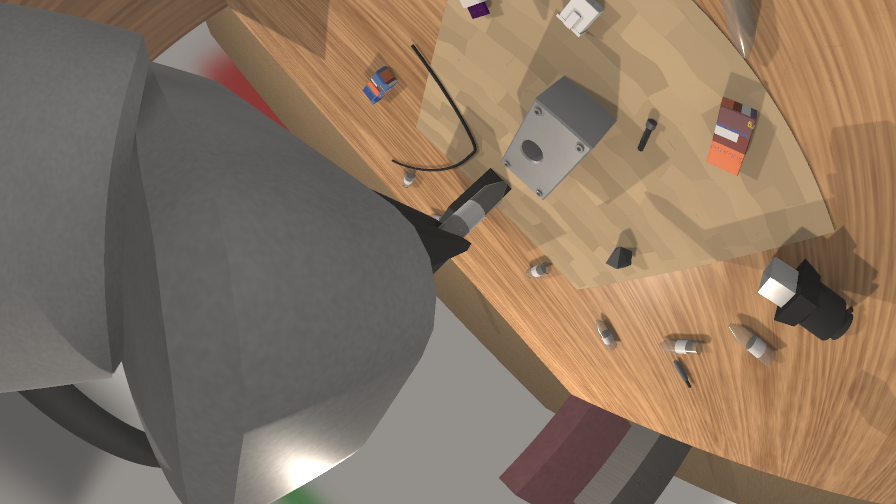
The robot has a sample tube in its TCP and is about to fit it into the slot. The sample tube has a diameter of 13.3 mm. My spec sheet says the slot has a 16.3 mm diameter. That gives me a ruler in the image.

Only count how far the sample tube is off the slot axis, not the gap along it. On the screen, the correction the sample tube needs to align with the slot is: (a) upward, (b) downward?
(a) upward
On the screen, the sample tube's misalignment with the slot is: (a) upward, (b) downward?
(b) downward
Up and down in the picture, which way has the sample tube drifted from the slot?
Down
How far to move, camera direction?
2.9 mm toward the camera.
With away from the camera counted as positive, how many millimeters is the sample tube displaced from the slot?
2.9 mm
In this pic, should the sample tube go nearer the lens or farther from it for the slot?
Nearer
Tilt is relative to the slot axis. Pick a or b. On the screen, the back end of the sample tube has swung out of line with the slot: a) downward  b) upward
b
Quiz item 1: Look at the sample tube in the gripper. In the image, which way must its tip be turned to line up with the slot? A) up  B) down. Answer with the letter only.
A
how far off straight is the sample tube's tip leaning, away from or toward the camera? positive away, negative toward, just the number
+3°
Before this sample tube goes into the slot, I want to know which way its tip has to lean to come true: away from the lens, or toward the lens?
Toward the lens
